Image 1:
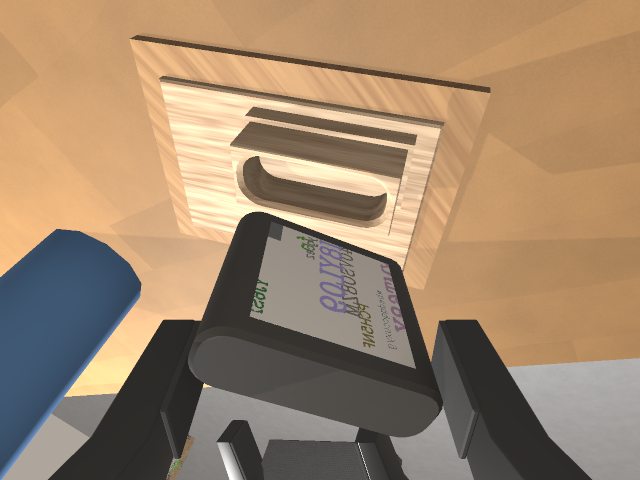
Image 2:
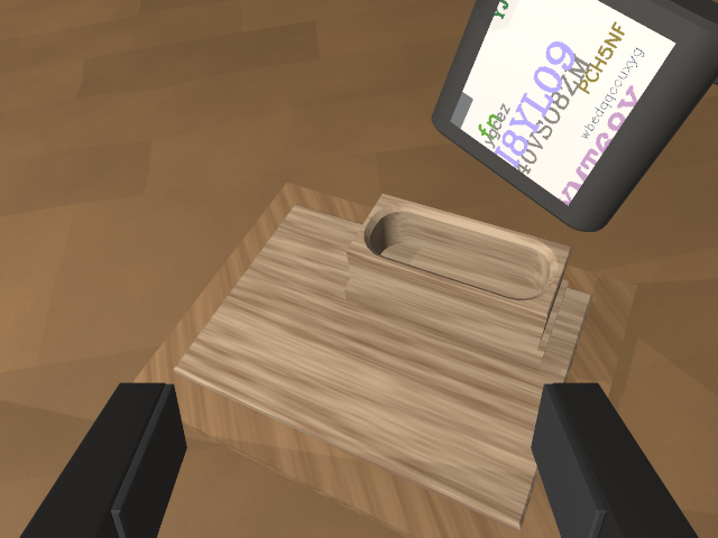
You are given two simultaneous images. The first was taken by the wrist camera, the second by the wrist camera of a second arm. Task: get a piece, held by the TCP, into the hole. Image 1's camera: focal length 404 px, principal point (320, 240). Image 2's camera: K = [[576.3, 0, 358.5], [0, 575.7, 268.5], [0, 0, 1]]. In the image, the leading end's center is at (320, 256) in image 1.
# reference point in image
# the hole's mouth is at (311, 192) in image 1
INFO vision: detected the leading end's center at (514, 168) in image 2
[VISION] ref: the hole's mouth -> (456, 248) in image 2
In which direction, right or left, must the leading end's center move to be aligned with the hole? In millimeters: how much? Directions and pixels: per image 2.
12.9 mm left
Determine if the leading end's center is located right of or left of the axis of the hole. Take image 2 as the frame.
Right
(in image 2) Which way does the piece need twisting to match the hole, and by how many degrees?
Counterclockwise, 19°
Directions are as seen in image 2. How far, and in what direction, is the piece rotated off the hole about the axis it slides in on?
19 degrees clockwise
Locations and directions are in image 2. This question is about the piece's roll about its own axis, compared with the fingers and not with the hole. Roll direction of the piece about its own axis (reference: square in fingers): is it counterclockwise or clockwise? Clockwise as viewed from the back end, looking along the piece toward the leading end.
Clockwise
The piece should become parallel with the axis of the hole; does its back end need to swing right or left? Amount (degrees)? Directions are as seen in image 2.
18° left
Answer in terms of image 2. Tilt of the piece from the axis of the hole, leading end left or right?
Left
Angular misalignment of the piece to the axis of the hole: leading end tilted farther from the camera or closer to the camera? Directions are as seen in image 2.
Closer
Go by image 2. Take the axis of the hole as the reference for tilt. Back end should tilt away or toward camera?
toward
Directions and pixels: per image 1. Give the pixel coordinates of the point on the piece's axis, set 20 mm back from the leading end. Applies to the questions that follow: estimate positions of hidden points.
(320, 299)
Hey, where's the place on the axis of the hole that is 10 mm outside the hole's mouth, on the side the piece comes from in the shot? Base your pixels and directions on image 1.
(302, 208)
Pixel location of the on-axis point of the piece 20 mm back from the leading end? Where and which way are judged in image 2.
(553, 97)
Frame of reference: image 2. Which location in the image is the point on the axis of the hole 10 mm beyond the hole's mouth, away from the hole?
(458, 225)
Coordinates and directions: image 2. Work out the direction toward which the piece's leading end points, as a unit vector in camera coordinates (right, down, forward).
[-0.24, 0.67, 0.70]
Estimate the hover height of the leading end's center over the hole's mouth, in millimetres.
33.2
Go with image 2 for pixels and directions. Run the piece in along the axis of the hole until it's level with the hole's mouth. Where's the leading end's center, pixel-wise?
(501, 253)
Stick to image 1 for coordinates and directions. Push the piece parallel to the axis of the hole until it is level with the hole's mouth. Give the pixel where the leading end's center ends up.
(345, 192)
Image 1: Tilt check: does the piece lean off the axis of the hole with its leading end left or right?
Left
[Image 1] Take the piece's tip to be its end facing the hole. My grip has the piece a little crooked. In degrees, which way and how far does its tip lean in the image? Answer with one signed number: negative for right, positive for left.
10°
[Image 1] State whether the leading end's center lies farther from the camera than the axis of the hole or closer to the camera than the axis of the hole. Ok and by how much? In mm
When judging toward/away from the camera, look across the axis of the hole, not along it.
6.3 mm closer
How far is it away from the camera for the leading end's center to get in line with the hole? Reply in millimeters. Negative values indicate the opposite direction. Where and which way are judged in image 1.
6.3
